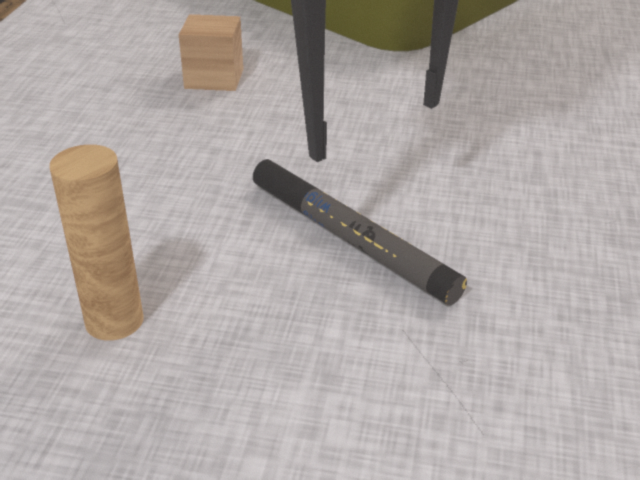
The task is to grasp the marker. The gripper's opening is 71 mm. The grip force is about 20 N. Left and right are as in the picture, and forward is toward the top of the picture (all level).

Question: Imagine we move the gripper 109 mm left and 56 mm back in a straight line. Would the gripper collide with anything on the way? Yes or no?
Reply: Yes
